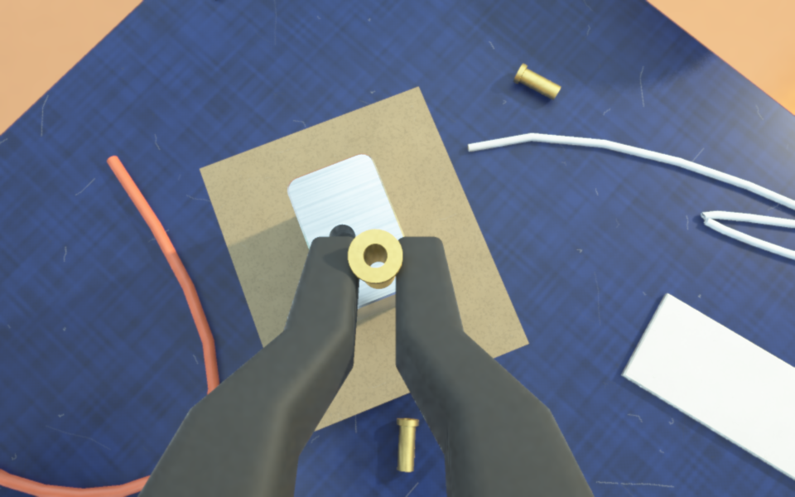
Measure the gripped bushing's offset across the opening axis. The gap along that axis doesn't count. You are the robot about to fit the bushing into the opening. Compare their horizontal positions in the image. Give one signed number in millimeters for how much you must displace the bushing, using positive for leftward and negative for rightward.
+9.5 mm
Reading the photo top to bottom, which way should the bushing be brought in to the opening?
Toward the top
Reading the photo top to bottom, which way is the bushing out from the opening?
Toward the bottom
